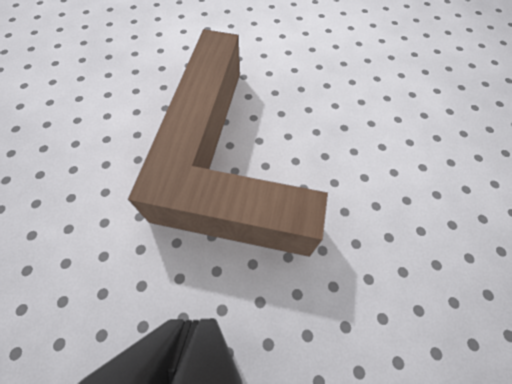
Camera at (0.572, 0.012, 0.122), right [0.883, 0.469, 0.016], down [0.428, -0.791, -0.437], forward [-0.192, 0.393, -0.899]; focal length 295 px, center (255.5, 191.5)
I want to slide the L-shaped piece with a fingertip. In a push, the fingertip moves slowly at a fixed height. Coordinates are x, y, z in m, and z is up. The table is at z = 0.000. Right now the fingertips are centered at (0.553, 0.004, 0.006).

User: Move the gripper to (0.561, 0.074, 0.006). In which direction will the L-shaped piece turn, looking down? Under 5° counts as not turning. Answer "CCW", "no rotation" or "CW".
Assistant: CCW

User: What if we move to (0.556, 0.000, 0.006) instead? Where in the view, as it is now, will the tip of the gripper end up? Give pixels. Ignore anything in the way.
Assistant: (195, 344)

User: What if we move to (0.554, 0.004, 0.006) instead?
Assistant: (195, 330)
